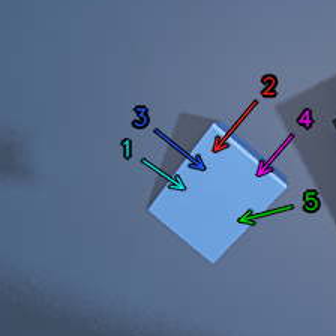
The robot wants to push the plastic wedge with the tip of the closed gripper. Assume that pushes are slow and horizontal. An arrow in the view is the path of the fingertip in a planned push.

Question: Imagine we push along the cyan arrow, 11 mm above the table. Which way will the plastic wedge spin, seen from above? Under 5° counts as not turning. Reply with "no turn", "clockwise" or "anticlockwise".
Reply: anticlockwise
